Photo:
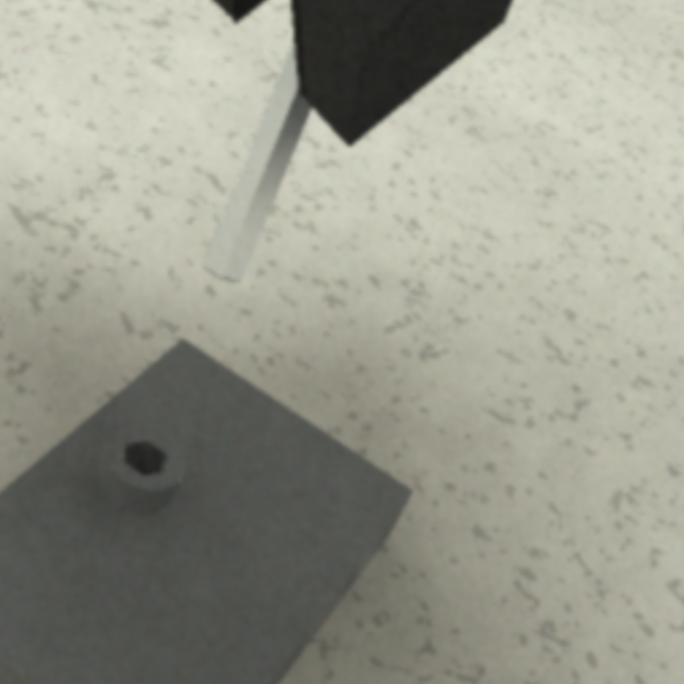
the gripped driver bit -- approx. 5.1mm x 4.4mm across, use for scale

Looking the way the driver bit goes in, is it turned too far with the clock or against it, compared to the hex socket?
With it
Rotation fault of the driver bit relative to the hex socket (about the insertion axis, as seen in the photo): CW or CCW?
CW
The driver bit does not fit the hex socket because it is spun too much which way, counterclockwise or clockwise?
clockwise
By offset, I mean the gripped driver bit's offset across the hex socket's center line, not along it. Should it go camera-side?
Yes.
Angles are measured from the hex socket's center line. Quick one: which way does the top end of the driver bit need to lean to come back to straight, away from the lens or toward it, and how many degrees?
Toward the lens, 14°
